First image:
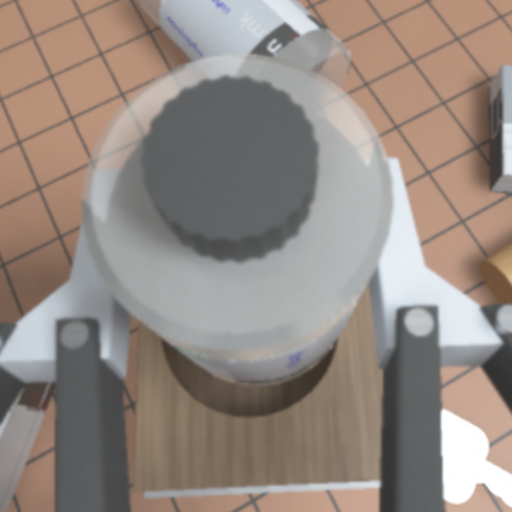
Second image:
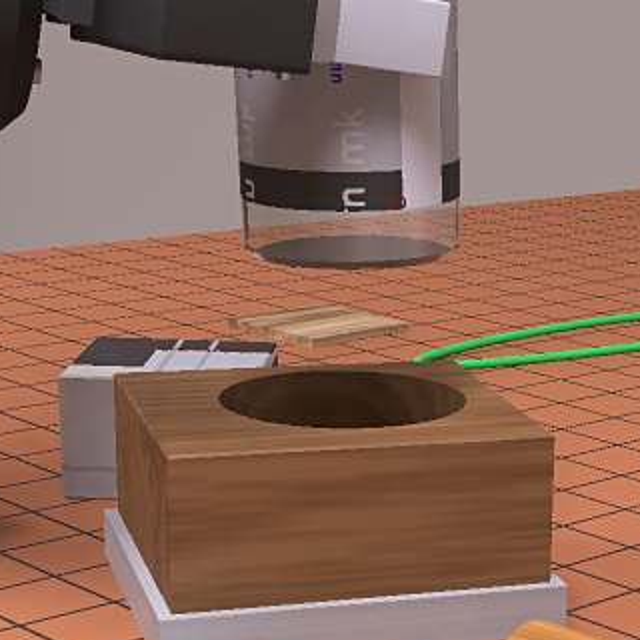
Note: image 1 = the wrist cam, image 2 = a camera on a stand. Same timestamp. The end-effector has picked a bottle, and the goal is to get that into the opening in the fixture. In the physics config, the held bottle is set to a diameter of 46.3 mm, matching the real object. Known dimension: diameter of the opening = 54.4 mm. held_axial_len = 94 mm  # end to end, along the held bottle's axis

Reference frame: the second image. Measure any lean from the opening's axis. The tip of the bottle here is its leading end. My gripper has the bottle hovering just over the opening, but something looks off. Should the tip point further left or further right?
Further left.
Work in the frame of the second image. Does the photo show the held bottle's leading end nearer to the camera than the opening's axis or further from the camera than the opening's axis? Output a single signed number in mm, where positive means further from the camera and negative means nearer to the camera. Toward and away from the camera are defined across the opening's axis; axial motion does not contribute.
-3.5
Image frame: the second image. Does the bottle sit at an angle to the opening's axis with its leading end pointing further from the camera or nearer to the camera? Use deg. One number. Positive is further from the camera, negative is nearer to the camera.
0
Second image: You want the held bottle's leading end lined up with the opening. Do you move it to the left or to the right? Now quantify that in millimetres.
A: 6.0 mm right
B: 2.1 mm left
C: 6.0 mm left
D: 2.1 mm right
B
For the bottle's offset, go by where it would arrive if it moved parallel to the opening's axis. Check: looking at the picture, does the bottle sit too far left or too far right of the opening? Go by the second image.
Too far right
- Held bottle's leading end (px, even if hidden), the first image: (258, 292)
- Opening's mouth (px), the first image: (249, 321)
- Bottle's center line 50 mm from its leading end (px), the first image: (247, 242)
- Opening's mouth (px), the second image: (343, 398)
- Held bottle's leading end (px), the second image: (353, 251)
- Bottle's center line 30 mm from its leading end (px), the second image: (348, 110)
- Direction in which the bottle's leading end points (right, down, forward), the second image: [-0.02, 0.95, 0.31]
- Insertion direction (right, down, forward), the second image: [-0.05, 0.95, 0.30]
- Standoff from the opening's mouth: 33.4 mm
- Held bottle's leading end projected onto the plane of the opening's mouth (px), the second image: (353, 401)
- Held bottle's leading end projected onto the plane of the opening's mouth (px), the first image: (262, 316)
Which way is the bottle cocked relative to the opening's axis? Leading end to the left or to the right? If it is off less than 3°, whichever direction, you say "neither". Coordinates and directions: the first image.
neither
